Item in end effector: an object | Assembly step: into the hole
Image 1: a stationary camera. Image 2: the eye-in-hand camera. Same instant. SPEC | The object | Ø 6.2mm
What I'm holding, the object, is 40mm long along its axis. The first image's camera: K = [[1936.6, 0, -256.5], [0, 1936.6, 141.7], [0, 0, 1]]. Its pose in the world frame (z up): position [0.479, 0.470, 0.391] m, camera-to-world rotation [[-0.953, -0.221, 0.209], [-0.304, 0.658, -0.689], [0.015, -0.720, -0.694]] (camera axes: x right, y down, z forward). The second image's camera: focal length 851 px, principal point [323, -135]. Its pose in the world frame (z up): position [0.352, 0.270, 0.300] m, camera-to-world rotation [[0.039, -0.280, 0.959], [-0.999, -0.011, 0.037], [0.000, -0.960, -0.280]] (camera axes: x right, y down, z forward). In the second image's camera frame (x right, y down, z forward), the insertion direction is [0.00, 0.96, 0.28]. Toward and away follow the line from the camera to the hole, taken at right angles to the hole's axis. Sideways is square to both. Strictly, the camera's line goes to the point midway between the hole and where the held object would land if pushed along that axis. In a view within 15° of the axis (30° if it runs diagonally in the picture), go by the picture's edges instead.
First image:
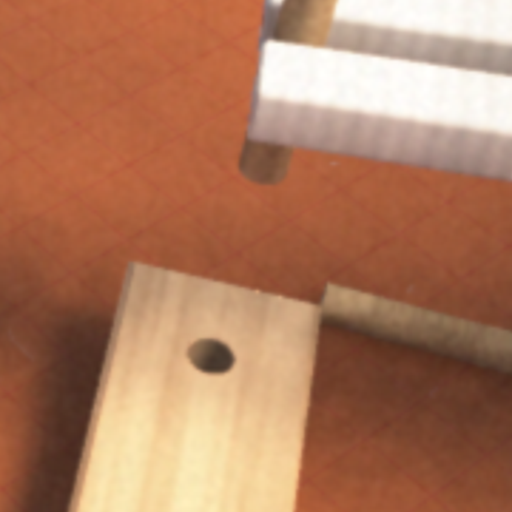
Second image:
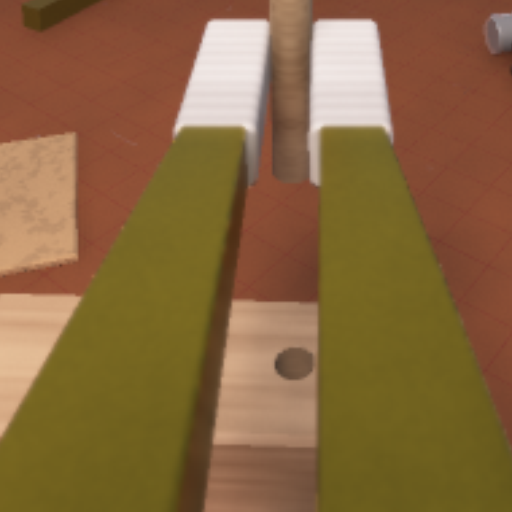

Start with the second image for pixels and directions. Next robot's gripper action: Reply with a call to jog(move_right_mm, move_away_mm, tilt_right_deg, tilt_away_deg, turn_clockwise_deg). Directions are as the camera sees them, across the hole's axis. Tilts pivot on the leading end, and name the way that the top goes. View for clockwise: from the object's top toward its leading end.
jog(0.0, -0.1, 0, 0, 0)
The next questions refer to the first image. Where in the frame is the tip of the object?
[262, 168]
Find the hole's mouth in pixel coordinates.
[210, 355]
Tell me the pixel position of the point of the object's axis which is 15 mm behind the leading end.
[287, 82]
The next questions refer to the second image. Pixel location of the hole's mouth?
[294, 362]
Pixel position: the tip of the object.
[292, 171]
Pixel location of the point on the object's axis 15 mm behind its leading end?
[291, 86]
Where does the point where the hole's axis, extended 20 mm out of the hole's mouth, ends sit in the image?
[293, 264]
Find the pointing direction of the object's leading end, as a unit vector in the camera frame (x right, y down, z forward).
[0.00, 0.96, 0.28]
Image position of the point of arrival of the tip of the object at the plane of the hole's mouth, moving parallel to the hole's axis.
[294, 361]
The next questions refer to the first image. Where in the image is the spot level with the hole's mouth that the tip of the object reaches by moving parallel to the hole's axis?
[209, 355]
